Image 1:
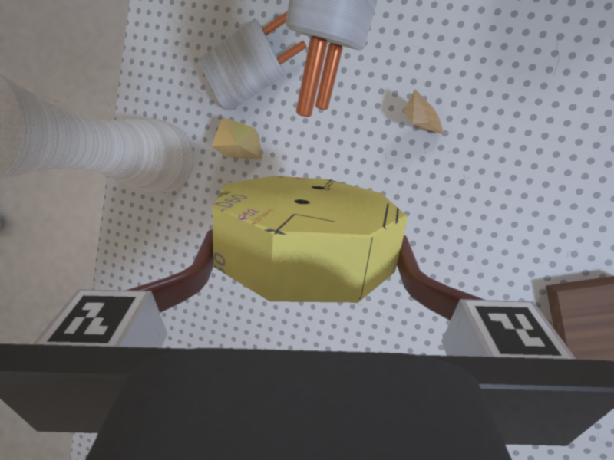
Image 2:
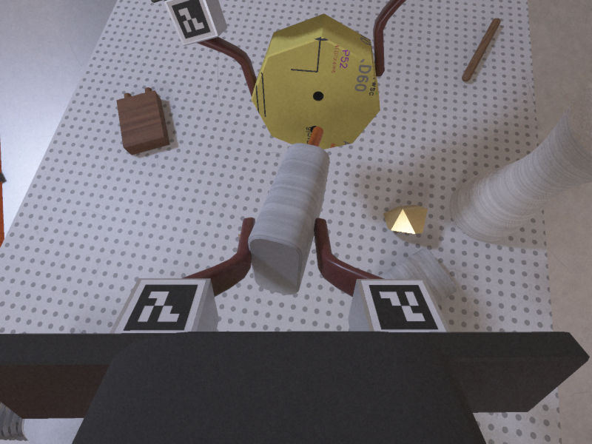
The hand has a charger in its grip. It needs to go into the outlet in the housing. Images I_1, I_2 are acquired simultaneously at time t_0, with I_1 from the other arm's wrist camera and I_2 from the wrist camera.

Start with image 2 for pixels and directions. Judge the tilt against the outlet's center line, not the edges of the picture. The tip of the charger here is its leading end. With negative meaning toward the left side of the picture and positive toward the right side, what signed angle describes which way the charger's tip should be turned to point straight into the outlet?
-9°
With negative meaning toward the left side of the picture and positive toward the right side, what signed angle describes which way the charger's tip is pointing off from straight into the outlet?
+9°
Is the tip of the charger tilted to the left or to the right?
The tip is tilted to the right.
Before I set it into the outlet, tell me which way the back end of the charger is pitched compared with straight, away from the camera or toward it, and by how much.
Toward the camera by 5°
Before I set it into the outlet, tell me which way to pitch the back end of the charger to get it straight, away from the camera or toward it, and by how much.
Away from the camera by 5°
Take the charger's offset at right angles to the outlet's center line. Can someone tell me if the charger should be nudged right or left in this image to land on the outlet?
It should be nudged left.
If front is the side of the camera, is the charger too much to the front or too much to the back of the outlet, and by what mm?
Too much to the front, 1.5 mm.
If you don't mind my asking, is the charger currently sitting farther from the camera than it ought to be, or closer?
closer
